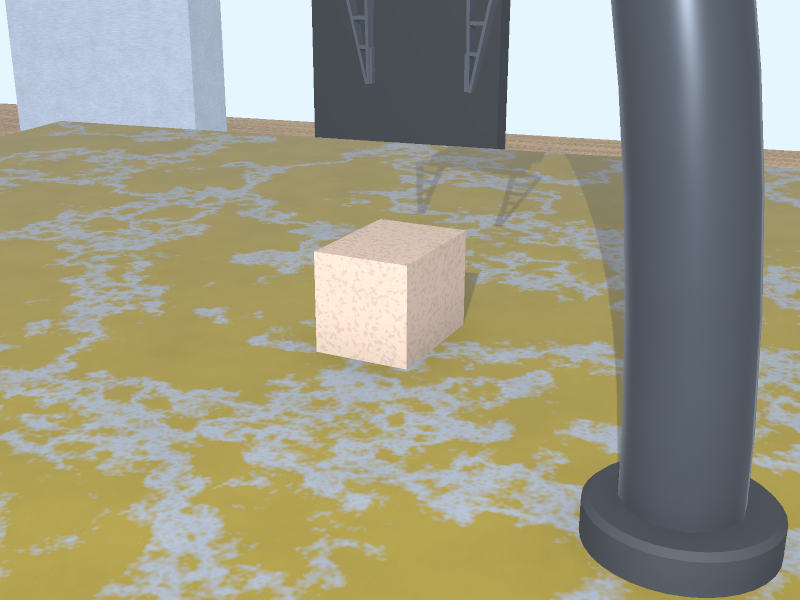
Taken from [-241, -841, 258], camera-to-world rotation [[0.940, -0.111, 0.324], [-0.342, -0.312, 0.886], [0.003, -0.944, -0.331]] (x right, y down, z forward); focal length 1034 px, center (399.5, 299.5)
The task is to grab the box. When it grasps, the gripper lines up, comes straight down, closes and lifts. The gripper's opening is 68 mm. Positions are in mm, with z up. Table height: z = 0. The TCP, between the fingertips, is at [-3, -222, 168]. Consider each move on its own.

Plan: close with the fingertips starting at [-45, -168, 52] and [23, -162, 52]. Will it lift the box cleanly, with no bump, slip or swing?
No.

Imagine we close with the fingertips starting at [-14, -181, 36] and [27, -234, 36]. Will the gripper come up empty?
Yes.

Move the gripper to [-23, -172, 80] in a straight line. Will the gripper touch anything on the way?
No.

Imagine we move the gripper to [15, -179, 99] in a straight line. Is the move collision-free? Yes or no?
Yes

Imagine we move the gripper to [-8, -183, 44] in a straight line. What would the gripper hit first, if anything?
The box

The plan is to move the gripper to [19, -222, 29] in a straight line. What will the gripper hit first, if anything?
The box

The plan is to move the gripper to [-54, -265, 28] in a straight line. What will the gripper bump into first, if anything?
The box
